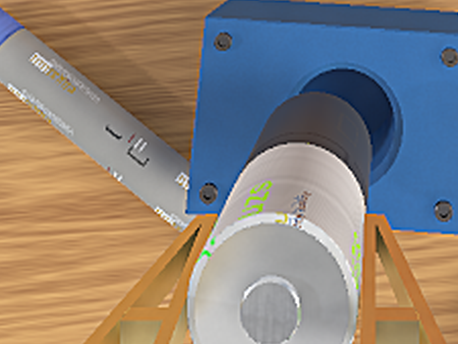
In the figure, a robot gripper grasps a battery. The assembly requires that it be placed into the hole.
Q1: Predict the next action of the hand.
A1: Swing the battery's back end 2 degrees closer to the camera, pivoting on its tip. Move the battery 5 mm right and 2 mm closer to the camera. Then push it straight in.
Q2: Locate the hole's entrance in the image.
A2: (341, 127)
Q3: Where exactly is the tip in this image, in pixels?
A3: (315, 150)
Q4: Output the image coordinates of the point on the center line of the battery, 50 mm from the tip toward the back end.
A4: (271, 307)
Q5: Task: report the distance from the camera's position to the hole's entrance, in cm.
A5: 17.7 cm
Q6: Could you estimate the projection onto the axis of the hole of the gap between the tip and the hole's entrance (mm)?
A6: 12 mm
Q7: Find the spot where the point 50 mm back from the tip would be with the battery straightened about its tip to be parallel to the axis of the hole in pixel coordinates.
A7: (277, 294)
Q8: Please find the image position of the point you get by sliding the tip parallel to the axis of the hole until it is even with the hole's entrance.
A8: (320, 129)
